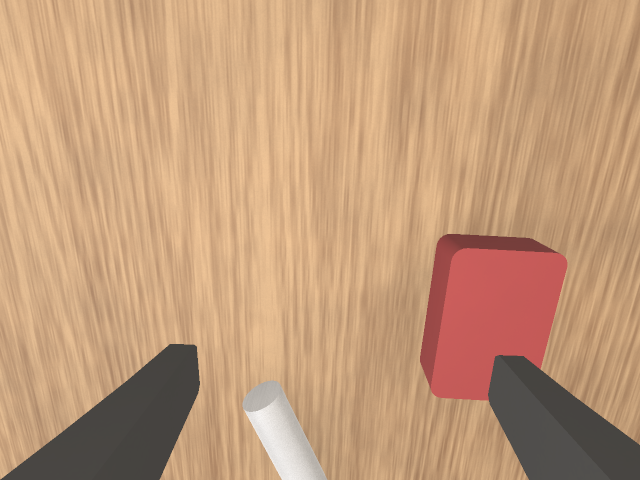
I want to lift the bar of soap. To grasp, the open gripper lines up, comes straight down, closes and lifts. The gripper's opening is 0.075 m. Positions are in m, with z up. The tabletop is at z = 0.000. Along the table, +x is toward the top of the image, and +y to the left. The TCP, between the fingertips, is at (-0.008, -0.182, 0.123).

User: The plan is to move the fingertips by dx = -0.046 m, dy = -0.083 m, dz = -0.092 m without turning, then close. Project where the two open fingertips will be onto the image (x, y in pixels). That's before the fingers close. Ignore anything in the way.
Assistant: (422, 334) and (565, 339)

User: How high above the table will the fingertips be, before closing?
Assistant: 0.030 m

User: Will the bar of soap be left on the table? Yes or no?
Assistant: Yes
